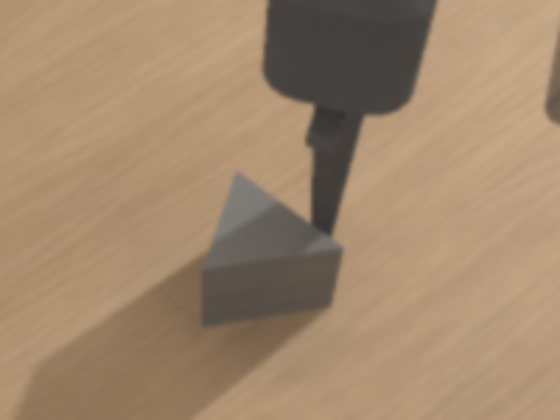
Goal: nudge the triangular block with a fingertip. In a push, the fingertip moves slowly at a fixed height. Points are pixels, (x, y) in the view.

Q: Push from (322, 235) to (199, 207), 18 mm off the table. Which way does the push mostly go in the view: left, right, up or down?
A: left

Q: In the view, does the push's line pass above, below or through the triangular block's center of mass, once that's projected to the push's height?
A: Above it

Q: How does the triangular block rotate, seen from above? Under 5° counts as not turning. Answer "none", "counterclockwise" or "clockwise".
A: counterclockwise
